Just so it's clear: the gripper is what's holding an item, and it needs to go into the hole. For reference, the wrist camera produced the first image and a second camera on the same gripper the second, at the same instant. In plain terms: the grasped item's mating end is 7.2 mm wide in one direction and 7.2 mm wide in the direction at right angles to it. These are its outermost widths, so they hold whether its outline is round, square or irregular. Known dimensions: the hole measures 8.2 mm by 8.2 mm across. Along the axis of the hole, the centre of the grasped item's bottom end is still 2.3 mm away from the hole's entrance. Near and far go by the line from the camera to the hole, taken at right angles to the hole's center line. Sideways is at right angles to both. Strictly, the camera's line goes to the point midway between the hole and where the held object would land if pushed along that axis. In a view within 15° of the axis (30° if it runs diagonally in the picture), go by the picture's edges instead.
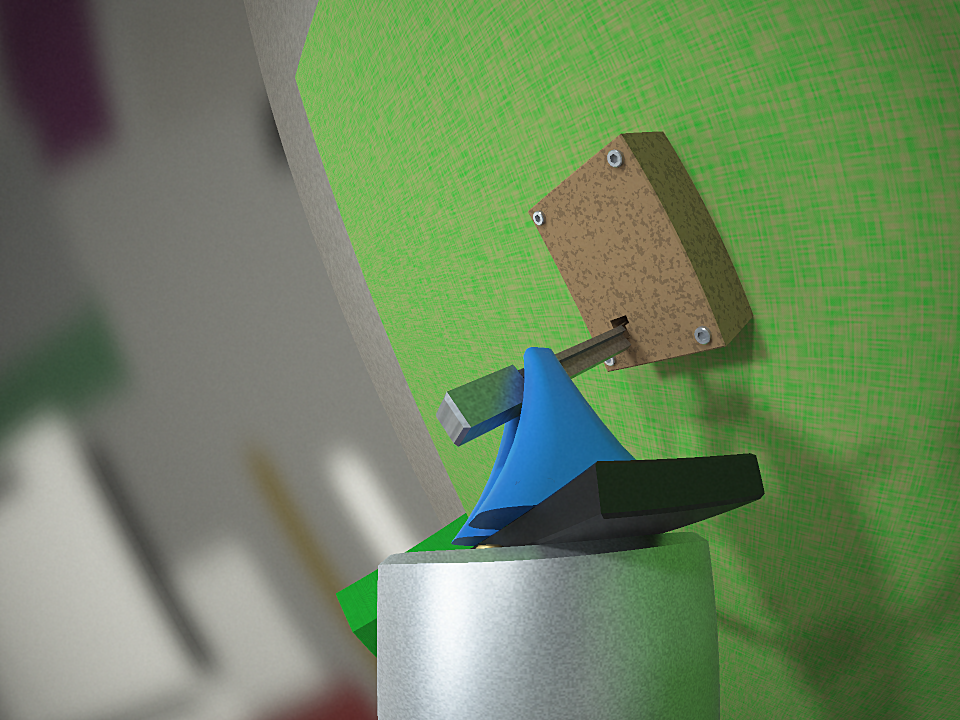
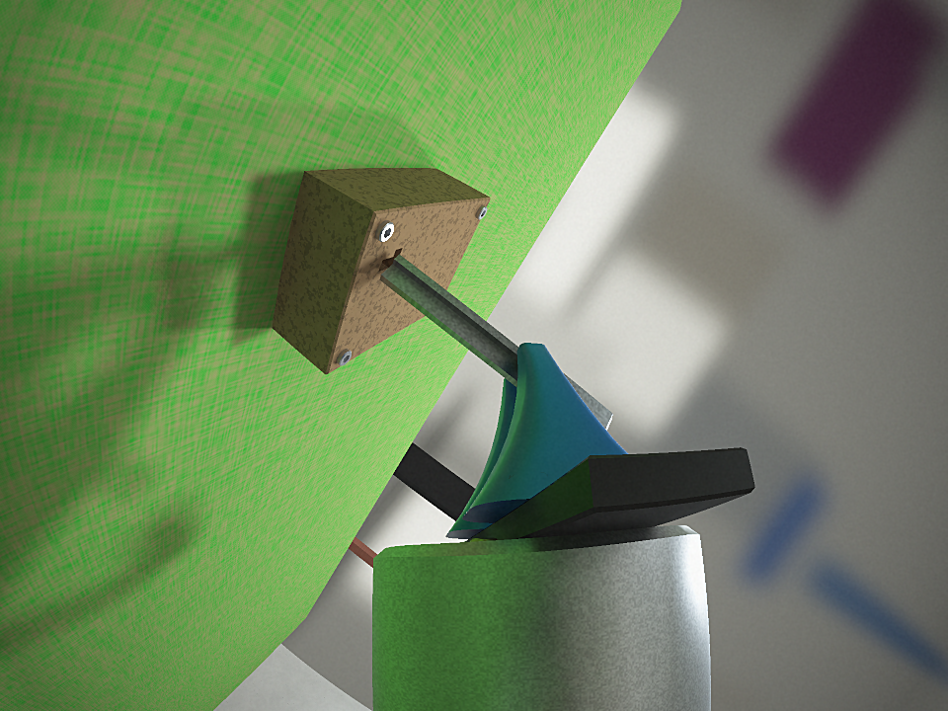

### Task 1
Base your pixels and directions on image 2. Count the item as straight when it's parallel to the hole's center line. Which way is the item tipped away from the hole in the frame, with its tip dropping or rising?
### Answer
rising
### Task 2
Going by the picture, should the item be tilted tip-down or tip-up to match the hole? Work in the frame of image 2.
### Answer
tip-down
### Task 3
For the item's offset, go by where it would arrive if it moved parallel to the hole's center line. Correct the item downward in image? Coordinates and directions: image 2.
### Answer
No
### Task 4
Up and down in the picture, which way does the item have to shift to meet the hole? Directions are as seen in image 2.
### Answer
Up
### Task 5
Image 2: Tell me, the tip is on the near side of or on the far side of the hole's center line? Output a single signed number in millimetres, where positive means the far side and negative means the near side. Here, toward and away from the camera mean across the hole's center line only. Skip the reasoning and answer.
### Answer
-3
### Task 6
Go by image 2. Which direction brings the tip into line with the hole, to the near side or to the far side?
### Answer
far side
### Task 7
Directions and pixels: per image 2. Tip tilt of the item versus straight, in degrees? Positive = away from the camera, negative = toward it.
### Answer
-10°
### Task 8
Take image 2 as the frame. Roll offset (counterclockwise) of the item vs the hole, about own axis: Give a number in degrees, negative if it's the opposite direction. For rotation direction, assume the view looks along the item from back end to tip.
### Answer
26
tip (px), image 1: (622, 339)
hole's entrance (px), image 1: (622, 328)
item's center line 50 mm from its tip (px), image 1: (521, 388)
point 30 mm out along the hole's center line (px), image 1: (565, 365)
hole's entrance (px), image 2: (389, 262)
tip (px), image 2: (388, 269)
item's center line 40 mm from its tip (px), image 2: (505, 360)
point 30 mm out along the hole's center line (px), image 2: (476, 321)
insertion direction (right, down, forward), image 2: [-0.81, -0.57, 0.16]
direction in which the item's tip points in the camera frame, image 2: [-0.79, -0.62, -0.02]
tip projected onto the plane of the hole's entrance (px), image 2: (382, 265)
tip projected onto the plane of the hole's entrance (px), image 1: (626, 336)
